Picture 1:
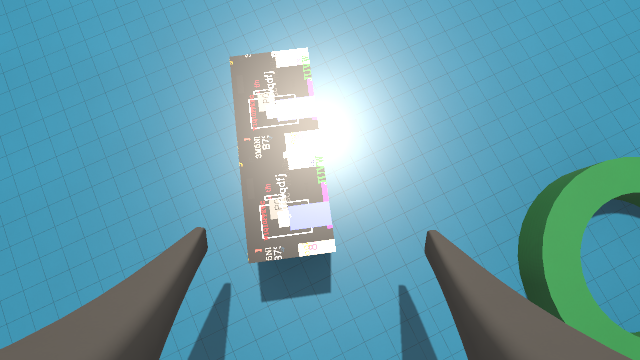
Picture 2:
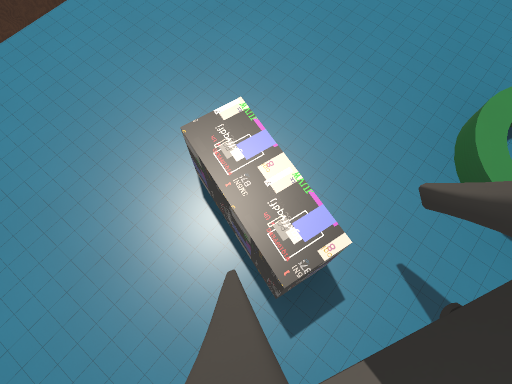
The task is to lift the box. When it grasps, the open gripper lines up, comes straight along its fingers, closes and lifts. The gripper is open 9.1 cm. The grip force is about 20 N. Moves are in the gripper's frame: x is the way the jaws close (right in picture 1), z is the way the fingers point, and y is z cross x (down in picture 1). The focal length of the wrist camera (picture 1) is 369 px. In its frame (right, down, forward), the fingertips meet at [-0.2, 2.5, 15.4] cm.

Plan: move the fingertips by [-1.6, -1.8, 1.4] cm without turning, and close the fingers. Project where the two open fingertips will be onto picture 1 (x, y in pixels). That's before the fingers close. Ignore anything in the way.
[174, 185] and [386, 188]

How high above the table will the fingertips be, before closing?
6.2 cm

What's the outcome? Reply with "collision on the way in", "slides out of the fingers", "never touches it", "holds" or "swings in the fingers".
never touches it

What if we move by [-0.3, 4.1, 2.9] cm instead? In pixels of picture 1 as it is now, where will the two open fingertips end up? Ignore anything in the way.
[225, 275] and [396, 277]

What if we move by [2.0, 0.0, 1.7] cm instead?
[262, 218] and [460, 221]
